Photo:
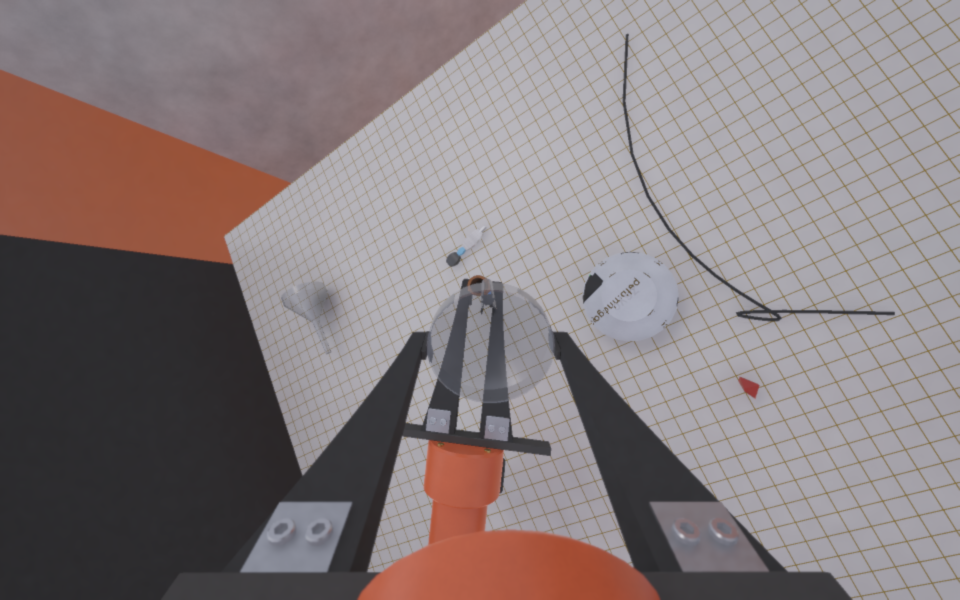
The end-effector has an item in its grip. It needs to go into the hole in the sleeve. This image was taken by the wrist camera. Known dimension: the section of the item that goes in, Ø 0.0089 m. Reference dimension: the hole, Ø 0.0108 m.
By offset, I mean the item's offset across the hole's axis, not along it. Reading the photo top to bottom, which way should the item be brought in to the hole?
Toward the bottom
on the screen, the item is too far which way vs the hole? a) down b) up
b
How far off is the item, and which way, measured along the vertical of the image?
1.3 mm toward the top
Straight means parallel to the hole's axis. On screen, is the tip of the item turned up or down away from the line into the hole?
up
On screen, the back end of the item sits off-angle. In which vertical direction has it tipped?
Down
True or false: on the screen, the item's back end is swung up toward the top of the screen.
False
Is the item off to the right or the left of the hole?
It's off to the right.
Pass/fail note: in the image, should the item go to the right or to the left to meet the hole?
To the left
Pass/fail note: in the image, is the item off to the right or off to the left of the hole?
Off to the right
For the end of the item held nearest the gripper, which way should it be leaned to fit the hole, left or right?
left
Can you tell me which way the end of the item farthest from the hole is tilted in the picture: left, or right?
Right
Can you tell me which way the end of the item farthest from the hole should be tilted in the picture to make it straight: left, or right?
Left
